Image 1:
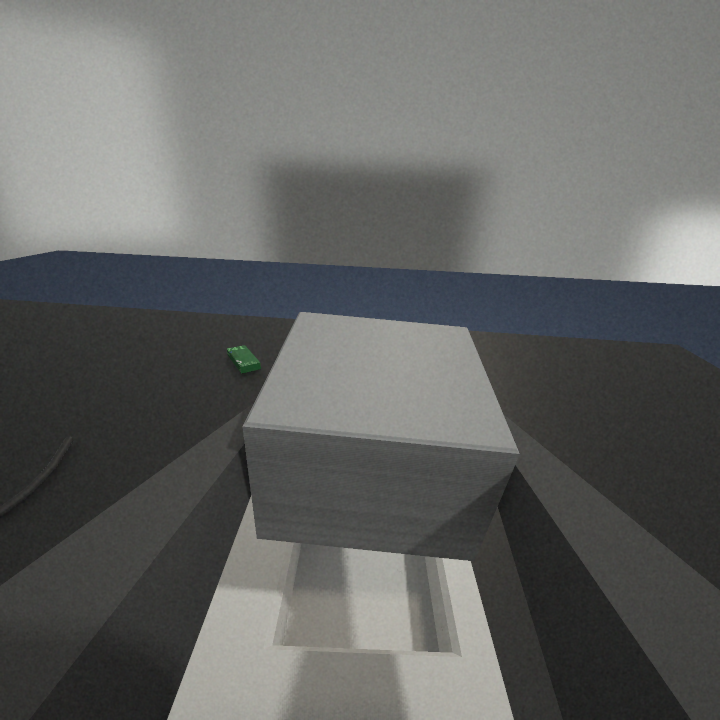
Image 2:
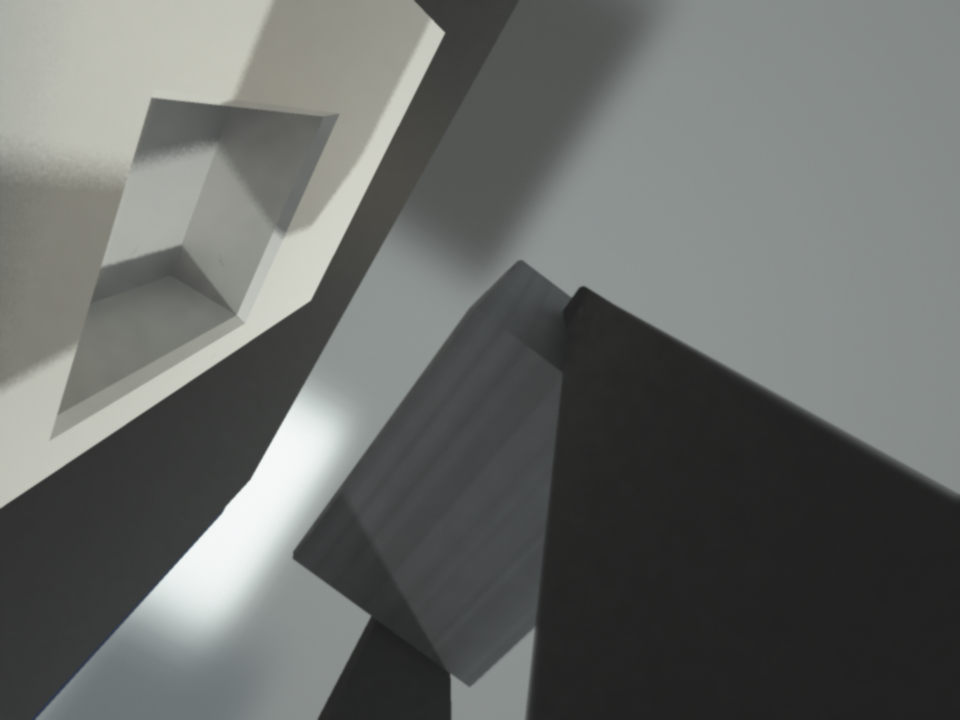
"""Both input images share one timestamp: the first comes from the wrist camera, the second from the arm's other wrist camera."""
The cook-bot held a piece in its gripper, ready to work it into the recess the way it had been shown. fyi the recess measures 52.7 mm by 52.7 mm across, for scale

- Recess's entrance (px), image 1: (363, 560)
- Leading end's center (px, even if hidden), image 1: (369, 467)
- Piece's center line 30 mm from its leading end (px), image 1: (379, 385)
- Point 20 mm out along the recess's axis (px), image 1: (365, 520)
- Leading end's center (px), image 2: (422, 384)
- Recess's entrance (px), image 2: (217, 251)
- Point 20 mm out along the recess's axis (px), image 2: (313, 310)
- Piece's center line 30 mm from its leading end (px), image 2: (548, 478)
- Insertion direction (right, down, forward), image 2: [-0.84, -0.53, -0.11]
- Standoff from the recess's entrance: 4.4 cm
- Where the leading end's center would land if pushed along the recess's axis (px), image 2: (210, 254)
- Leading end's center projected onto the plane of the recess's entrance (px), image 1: (363, 566)

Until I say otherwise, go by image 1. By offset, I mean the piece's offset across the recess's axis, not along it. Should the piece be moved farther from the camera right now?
Yes

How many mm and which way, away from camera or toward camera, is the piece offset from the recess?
2 mm toward the camera.

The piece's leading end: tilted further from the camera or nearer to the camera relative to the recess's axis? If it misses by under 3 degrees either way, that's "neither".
Further

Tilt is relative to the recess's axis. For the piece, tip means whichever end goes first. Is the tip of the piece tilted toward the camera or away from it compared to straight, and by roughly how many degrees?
Away from the camera, 6°

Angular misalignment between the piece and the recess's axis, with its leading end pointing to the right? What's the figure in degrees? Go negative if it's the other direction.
-3

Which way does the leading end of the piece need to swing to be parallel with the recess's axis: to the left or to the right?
Right

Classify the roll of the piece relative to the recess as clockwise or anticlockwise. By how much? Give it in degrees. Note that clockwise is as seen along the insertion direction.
Clockwise, 2 degrees

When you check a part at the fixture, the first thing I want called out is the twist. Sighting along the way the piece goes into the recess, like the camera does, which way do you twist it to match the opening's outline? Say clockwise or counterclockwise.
counterclockwise

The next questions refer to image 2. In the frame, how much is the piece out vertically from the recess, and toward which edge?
1 mm, toward the bottom edge
